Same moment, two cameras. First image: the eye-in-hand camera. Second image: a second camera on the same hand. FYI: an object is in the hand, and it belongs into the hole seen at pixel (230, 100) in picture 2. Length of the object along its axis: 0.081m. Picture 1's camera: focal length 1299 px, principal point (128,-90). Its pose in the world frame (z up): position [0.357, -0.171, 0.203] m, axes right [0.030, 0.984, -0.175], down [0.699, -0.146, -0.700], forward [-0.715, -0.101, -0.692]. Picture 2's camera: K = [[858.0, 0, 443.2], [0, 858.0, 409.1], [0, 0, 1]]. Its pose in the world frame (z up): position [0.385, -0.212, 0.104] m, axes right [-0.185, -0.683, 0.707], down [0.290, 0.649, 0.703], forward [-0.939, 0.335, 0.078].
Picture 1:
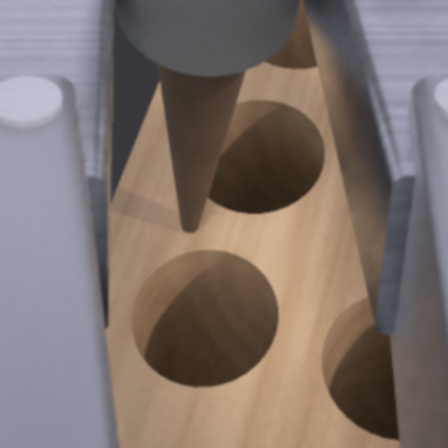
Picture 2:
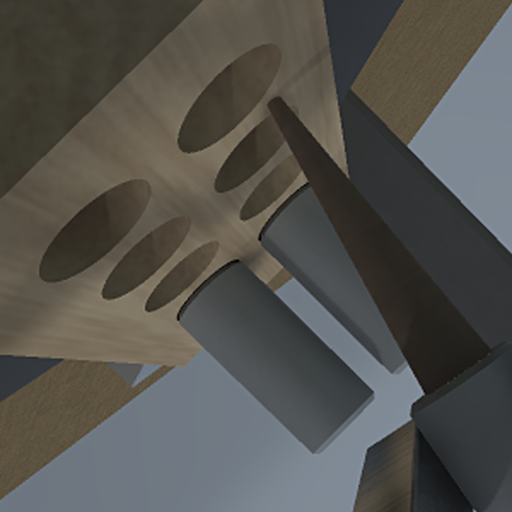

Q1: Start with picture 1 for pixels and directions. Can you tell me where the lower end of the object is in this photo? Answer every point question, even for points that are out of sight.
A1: (189,225)
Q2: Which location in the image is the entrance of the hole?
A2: (204,315)
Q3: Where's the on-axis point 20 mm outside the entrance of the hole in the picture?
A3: (178,221)
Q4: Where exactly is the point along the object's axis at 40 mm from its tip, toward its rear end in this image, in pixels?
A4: (204,24)
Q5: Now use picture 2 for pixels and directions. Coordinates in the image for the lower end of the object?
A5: (273,101)
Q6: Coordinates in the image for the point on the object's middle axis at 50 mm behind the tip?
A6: (488,416)
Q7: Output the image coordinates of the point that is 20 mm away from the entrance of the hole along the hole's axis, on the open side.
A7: (351,222)
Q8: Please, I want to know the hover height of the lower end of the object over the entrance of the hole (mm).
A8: 0.4 mm
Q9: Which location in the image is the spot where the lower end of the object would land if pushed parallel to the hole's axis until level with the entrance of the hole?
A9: (271,99)
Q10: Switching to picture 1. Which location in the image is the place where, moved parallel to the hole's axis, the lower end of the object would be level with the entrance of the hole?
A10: (190,226)
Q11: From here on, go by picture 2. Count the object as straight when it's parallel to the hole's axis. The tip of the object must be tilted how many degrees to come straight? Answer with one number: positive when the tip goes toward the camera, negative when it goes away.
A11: +2°
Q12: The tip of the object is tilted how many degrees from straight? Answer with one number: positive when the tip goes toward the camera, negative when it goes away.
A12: -2°
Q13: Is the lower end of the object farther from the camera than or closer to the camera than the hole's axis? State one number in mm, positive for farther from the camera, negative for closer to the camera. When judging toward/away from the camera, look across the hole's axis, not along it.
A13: 11.1
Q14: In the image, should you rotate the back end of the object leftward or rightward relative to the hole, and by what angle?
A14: Rightward, 11°
